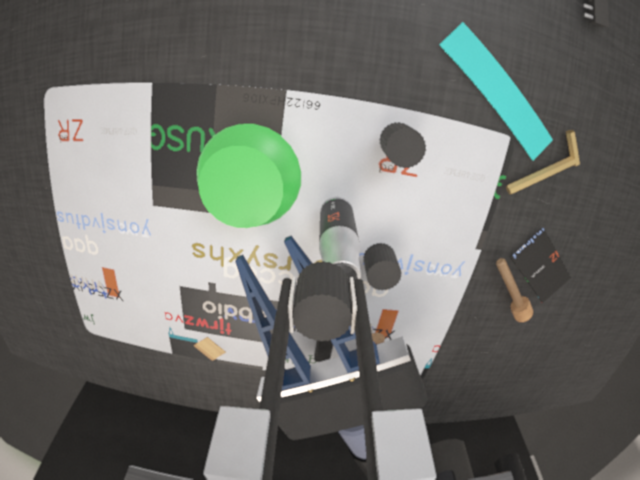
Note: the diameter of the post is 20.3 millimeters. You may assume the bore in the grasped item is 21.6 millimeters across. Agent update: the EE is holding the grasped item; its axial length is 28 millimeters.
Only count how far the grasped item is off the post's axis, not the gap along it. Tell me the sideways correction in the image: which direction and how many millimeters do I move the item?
Right, 9.6 mm
